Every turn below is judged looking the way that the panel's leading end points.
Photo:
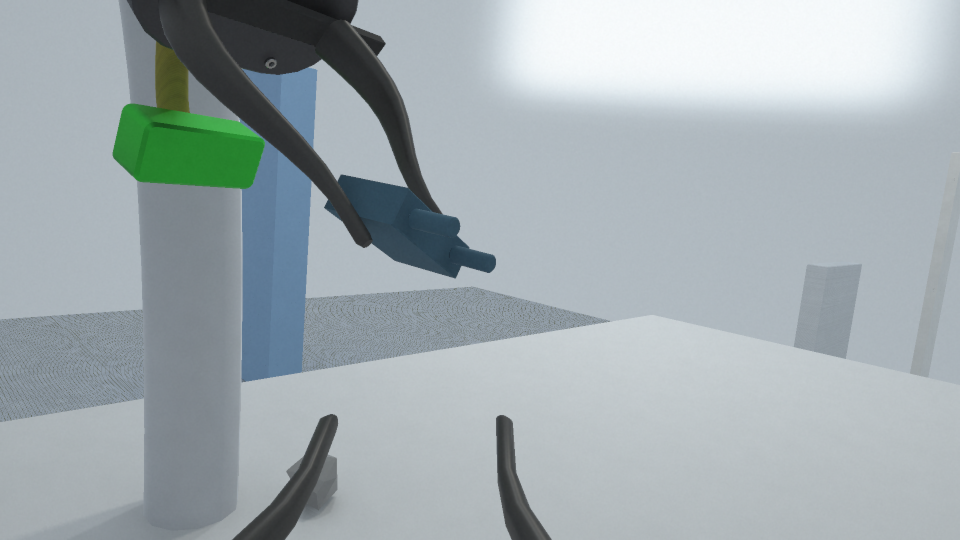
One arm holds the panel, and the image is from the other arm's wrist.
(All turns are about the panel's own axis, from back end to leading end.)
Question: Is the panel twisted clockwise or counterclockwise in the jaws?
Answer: Counterclockwise

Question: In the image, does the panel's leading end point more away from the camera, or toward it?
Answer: Toward
